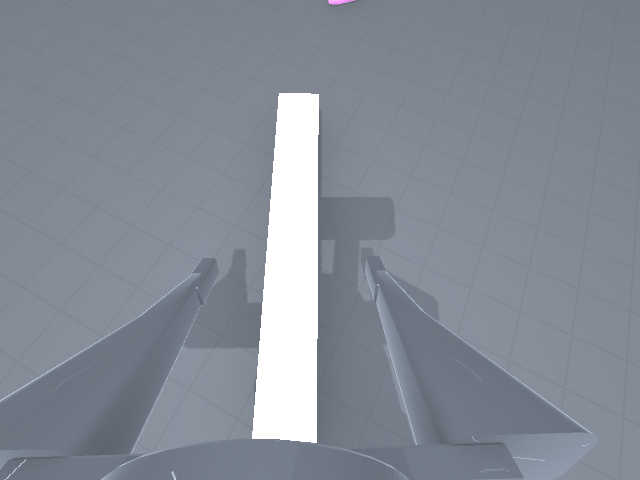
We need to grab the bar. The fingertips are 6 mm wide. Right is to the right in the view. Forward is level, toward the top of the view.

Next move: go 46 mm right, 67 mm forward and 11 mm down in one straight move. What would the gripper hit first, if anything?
The bar
